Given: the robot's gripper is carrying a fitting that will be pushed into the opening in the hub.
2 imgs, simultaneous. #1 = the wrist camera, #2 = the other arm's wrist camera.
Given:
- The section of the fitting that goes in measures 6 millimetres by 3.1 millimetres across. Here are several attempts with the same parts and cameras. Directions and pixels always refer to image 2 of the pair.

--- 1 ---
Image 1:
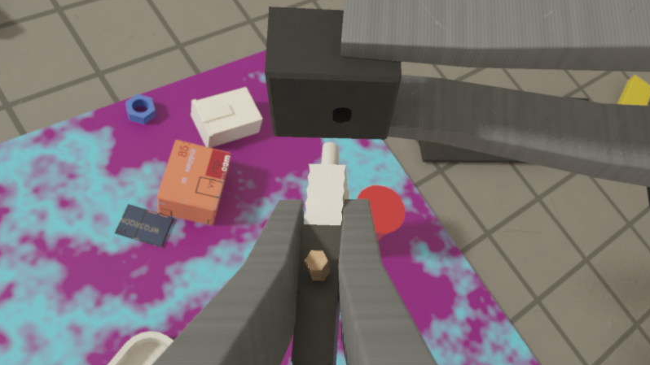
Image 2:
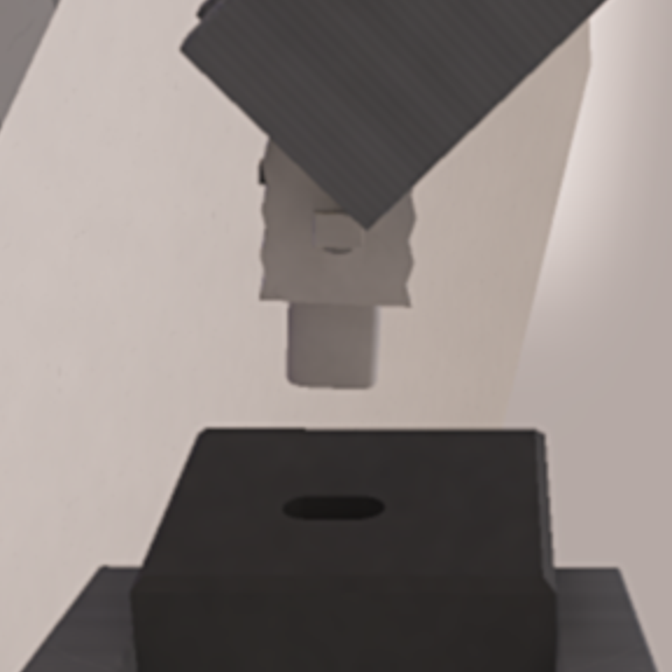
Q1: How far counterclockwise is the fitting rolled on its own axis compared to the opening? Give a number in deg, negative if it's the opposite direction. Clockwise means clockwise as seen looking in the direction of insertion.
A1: 5
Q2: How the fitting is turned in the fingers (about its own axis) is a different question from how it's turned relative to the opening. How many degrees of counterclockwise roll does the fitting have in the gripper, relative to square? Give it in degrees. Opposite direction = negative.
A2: 0
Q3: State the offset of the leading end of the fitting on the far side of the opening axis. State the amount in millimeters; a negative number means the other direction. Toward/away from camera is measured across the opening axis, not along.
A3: 2.2
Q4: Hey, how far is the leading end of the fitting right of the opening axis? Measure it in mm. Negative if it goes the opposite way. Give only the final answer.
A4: 0.2
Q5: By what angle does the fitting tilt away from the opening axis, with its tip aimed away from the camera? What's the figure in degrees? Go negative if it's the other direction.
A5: -3
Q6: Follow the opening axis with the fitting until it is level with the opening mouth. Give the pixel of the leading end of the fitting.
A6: [336, 494]
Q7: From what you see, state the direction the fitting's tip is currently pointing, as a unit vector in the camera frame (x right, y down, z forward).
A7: [-0.07, 0.93, 0.36]
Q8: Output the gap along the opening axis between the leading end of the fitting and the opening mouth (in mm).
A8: 8.0

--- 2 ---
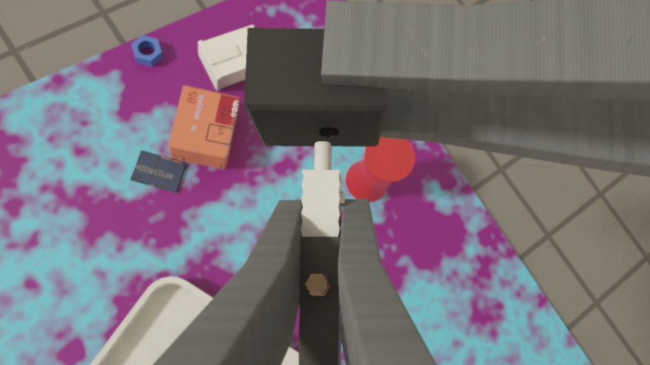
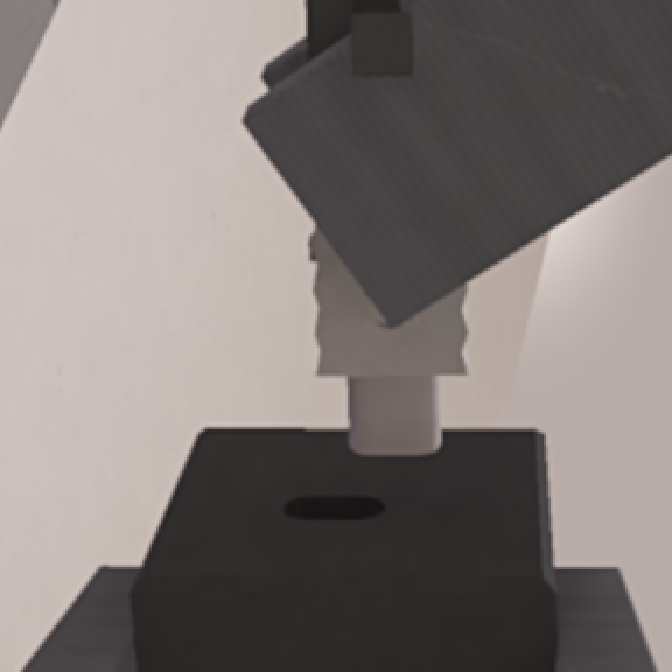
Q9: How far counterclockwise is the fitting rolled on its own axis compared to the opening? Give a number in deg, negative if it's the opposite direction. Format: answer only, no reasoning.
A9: 2
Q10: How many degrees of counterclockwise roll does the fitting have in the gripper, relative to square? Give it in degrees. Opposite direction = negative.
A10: 0
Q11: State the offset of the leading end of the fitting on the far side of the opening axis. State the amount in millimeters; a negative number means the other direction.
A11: 0.7
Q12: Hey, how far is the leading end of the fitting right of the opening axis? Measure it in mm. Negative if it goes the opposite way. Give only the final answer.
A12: 4.2
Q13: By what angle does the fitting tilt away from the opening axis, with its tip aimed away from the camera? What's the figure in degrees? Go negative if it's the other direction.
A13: 0
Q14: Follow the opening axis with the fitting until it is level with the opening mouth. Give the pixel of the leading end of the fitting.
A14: [396, 501]
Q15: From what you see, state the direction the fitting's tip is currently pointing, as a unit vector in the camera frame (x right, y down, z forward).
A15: [0.00, 0.91, 0.41]
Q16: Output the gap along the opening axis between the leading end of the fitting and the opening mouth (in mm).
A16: 4.0

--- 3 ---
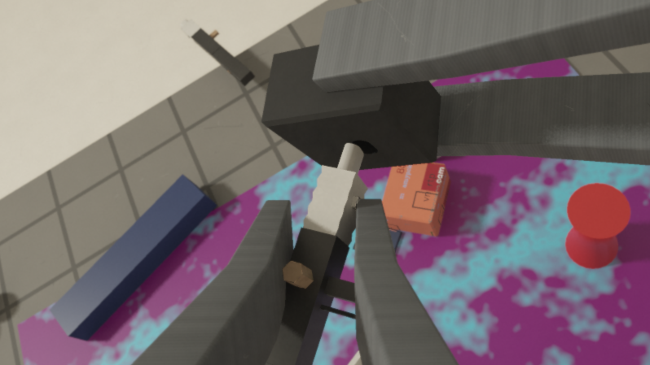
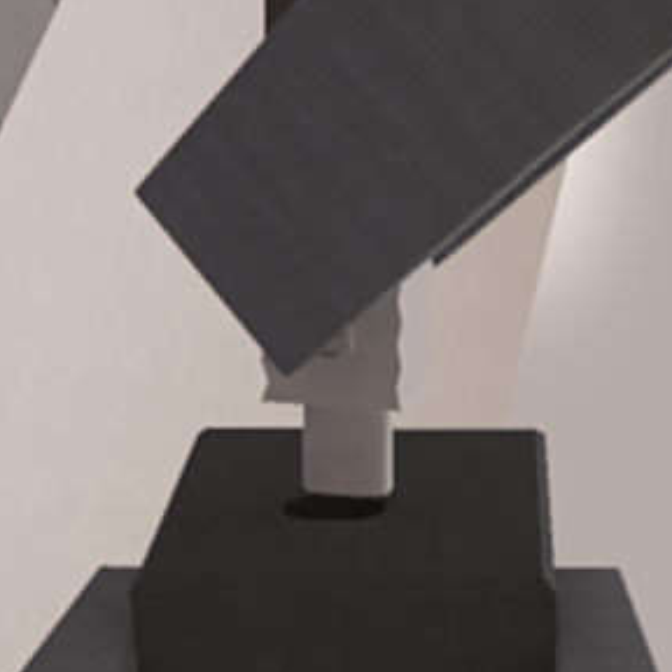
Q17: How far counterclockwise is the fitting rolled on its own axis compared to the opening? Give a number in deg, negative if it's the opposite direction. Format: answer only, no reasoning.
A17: -14
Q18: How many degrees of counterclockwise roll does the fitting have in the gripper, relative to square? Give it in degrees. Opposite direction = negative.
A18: 14
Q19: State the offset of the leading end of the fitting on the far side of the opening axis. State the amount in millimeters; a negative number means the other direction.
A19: 1.7
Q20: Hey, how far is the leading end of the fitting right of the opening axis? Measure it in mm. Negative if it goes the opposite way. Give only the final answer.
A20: 0.9
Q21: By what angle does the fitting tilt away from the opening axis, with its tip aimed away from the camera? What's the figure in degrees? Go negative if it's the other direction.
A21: -11
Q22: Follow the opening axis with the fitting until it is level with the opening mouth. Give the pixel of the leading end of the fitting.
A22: [347, 496]
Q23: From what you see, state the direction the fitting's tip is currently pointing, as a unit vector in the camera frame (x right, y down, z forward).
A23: [-0.03, 0.97, 0.22]
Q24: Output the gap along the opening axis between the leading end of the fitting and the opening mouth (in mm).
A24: 0.5

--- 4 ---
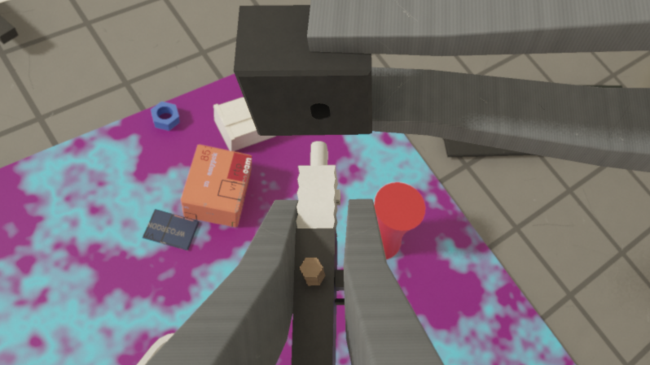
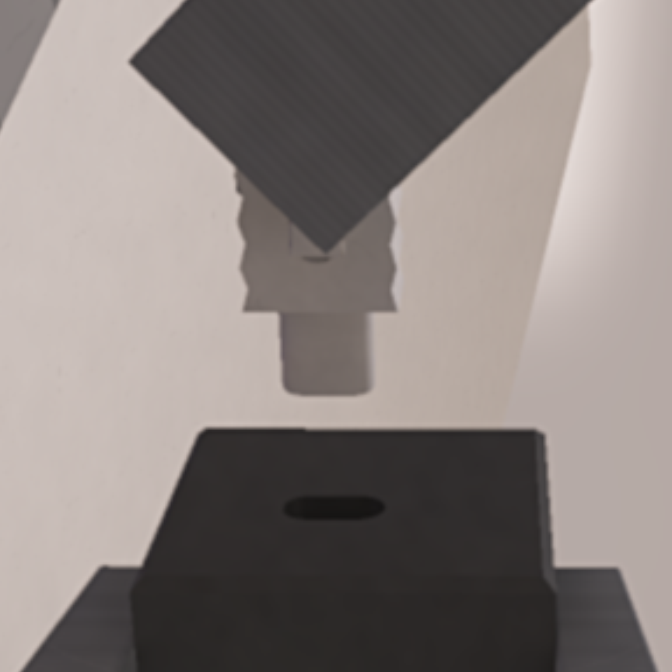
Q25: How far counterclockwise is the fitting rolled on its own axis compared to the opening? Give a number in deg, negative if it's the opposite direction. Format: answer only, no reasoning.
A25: 0
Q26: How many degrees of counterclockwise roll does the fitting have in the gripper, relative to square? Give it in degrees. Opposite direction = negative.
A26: 0
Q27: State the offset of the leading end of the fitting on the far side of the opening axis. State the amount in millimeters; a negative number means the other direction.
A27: 0.0
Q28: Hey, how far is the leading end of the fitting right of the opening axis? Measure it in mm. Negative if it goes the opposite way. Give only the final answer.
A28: 0.0
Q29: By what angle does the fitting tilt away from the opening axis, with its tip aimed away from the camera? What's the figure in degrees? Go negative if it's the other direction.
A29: 0
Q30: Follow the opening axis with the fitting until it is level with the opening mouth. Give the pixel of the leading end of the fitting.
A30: [333, 507]
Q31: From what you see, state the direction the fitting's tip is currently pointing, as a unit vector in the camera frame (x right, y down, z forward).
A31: [0.00, 0.91, 0.41]
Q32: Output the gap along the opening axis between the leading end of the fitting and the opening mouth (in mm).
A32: 8.4

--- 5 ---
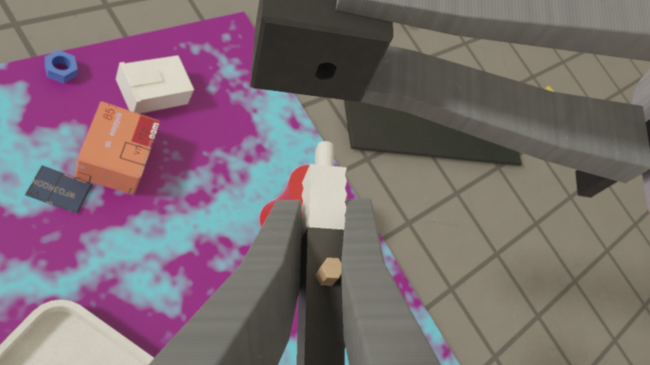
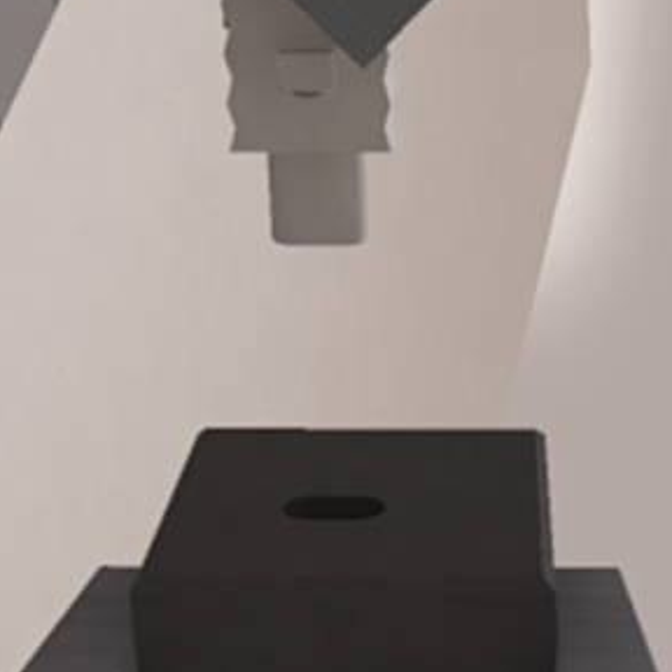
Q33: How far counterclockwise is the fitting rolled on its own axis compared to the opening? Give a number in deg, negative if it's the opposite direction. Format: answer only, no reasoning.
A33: 0
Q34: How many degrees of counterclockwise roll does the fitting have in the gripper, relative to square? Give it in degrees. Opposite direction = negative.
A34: -16
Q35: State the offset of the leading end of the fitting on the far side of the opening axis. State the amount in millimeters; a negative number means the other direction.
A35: 0.0
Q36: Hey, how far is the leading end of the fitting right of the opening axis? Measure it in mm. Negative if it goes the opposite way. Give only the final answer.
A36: -0.2
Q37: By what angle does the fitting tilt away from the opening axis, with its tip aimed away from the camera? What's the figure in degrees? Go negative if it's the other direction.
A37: 0
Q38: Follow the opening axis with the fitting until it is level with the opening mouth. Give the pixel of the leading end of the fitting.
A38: [331, 508]
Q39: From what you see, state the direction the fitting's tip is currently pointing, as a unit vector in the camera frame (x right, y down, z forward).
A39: [0.00, 0.91, 0.41]
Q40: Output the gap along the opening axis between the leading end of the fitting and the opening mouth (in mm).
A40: 18.2

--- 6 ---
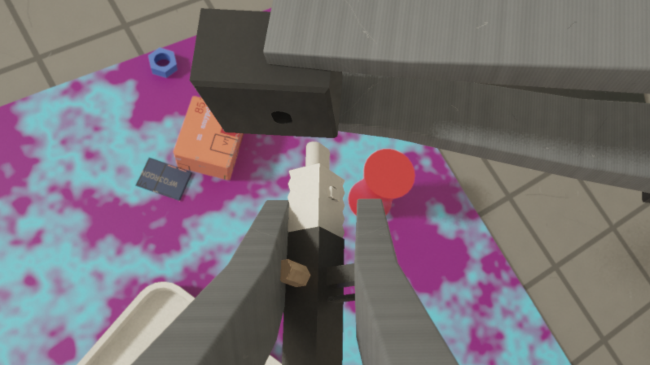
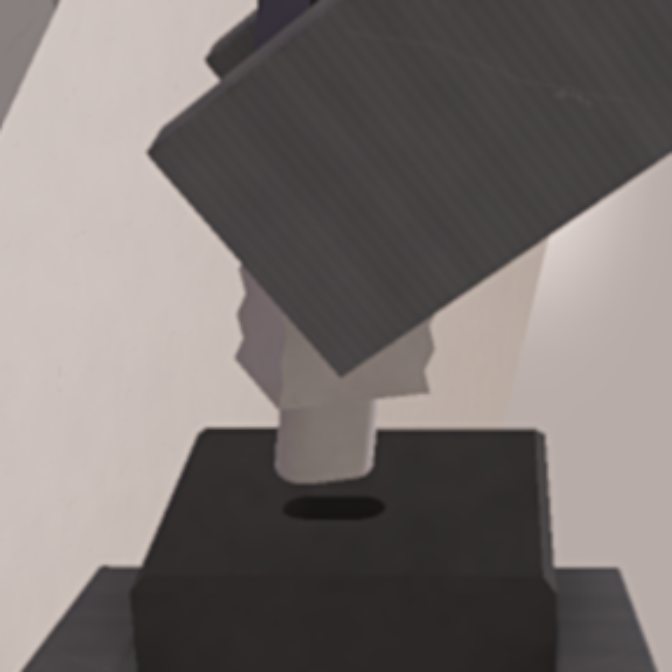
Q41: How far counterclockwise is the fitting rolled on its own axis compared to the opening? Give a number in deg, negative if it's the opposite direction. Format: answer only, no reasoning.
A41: 28
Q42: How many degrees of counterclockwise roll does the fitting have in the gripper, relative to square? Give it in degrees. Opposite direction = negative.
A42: 28
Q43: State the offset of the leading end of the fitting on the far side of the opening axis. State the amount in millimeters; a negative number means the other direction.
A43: -8.1
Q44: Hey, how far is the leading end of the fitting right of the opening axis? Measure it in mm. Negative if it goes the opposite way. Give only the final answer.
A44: -0.5
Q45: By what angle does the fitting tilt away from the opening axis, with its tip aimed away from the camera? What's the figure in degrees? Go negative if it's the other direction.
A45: 5
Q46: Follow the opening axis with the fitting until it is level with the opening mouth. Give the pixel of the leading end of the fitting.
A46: [327, 561]
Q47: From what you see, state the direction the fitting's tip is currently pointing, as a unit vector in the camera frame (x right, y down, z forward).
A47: [-0.12, 0.87, 0.48]
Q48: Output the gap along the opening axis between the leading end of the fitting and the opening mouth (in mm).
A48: 6.2
